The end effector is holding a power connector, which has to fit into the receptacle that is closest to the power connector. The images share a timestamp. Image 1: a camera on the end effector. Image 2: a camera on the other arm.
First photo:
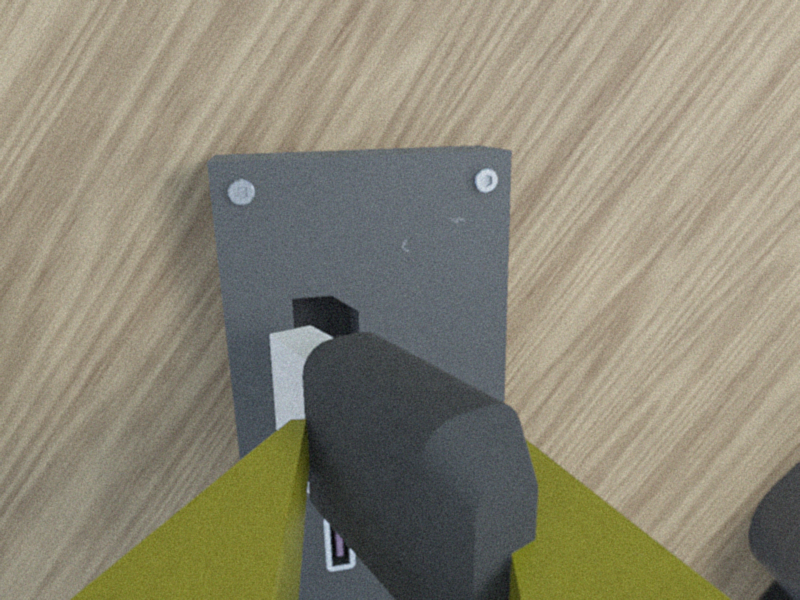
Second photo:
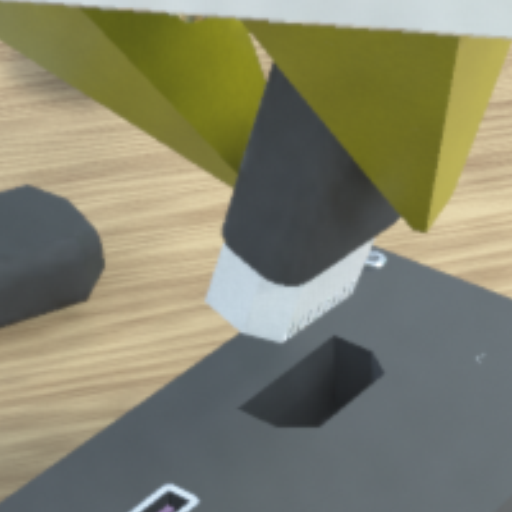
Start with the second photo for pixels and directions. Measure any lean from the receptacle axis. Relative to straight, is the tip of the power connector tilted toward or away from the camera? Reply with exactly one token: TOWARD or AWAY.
AWAY
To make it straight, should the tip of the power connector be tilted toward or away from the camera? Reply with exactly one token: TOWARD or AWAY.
TOWARD
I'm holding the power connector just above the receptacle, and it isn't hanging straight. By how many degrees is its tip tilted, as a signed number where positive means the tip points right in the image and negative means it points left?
-16.4°
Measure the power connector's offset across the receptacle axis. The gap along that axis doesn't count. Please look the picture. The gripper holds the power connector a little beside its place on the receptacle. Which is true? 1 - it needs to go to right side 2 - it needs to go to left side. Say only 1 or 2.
1
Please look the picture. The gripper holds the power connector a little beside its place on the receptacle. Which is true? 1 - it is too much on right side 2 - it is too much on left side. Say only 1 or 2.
2
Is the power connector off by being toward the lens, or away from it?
Away from the lens, 3.1 mm.
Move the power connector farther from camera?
No
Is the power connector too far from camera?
Yes
